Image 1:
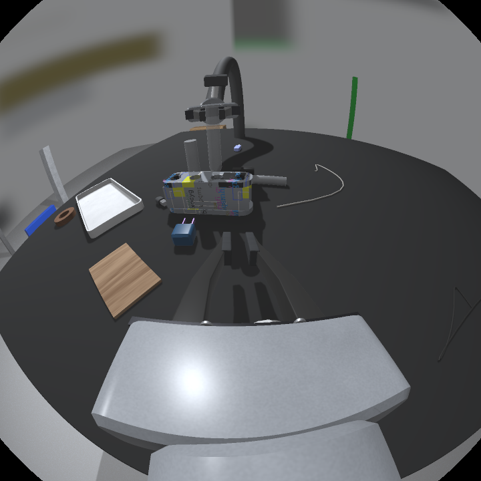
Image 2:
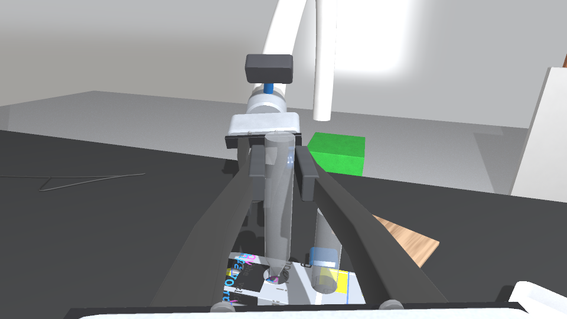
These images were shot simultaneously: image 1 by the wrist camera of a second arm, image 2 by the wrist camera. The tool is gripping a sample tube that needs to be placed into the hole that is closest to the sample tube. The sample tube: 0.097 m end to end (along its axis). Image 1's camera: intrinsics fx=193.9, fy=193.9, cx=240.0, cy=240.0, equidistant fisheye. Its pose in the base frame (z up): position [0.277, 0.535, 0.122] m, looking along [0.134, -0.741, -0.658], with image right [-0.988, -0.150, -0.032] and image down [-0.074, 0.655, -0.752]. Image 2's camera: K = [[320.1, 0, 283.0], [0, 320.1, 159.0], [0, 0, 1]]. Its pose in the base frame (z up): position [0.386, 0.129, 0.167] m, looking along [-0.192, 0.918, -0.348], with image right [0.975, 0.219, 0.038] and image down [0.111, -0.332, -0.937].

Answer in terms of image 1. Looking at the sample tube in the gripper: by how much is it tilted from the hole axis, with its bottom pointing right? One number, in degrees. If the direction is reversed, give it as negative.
-1
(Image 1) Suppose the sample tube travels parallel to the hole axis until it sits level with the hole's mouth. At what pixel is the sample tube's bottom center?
(216, 177)
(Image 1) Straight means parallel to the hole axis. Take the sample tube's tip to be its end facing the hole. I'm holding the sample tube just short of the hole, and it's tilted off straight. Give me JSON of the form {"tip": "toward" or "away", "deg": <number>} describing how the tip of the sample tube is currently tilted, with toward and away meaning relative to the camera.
{"tip": "toward", "deg": 4}
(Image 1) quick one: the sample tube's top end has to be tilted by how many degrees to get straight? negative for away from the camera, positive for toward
+4°
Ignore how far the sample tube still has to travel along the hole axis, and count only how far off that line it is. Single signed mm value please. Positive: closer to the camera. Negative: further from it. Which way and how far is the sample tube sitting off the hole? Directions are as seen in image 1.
2.1
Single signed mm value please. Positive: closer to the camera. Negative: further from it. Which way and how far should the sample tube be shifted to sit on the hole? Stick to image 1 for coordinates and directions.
-2.1
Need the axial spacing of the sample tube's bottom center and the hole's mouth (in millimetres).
0.3 mm
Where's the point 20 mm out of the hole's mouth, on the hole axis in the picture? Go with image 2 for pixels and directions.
(277, 249)
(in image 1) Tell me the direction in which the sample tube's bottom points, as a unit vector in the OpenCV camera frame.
[0.03, 0.80, 0.60]
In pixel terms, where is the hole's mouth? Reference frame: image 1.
(216, 177)
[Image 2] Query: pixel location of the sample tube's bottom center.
(276, 272)
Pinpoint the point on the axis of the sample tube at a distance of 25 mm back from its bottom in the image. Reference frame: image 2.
(277, 242)
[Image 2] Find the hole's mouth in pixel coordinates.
(276, 275)
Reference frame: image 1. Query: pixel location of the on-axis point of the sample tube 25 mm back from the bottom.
(215, 159)
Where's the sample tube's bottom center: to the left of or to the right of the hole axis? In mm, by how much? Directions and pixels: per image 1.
left, 0.5 mm
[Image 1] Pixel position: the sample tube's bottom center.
(216, 177)
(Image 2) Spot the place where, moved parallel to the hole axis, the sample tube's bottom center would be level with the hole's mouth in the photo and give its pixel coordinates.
(276, 273)
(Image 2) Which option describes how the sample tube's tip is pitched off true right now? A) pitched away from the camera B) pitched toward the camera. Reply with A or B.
A
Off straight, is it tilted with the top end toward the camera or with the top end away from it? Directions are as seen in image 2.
Top toward
